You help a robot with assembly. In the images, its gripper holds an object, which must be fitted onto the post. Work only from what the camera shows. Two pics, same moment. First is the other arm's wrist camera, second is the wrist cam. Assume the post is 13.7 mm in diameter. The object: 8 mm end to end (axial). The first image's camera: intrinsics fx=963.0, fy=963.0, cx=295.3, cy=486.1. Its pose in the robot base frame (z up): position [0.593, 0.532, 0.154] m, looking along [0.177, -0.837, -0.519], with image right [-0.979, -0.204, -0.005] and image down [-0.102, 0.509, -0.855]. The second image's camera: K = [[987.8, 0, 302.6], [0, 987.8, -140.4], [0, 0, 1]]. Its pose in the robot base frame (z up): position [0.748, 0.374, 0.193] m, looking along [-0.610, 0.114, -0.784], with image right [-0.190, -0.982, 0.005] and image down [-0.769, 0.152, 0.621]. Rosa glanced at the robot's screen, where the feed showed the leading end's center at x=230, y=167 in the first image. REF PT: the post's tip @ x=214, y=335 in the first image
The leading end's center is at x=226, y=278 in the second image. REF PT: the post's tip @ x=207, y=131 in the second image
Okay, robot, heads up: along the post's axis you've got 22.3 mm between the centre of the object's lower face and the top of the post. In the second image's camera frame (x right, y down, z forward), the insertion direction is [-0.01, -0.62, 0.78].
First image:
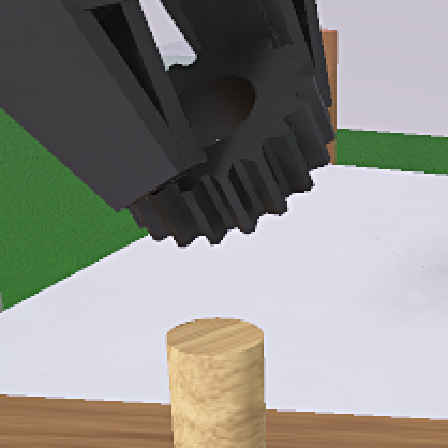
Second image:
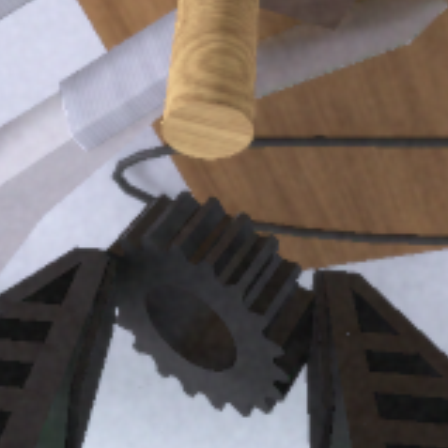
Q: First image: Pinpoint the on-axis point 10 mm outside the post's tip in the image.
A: x=211, y=266
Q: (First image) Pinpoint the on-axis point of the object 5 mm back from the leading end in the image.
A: x=215, y=136
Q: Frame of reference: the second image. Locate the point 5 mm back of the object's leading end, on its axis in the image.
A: x=205, y=307
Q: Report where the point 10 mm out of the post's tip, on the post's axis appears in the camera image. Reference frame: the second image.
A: x=202, y=190
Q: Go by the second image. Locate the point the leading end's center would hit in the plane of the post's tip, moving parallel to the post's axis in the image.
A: x=234, y=137
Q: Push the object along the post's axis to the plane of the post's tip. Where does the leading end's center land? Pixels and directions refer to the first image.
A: x=237, y=327
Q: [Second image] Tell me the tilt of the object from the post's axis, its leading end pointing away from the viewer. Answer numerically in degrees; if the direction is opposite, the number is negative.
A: 7.6
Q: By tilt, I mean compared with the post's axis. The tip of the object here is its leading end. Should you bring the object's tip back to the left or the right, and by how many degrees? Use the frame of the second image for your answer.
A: The left, 30.0°
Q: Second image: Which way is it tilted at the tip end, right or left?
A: right
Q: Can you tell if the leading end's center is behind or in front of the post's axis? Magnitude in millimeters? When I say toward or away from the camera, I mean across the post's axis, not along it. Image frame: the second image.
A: Behind, 1.2 mm
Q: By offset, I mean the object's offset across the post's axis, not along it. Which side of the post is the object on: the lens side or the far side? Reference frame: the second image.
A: the far side
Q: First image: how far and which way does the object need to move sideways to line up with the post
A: 3.2 mm left
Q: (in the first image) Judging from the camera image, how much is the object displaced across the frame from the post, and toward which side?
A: 3.2 mm toward the right
